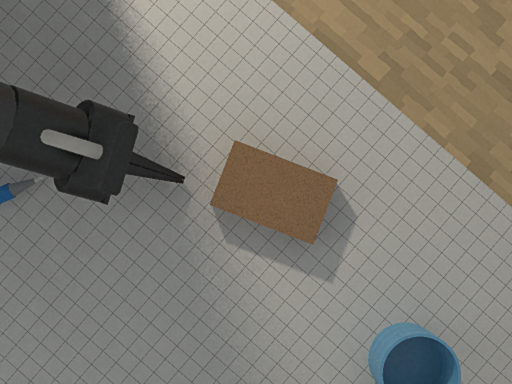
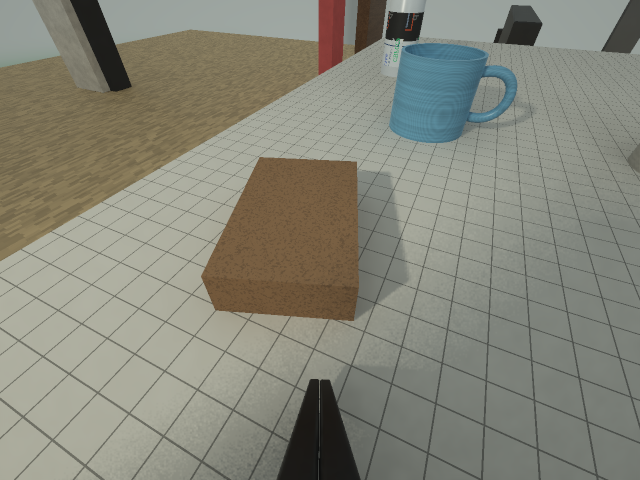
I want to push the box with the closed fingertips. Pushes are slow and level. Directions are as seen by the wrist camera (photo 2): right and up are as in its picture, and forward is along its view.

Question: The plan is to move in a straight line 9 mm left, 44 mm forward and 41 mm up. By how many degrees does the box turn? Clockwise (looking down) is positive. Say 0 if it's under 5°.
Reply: 0
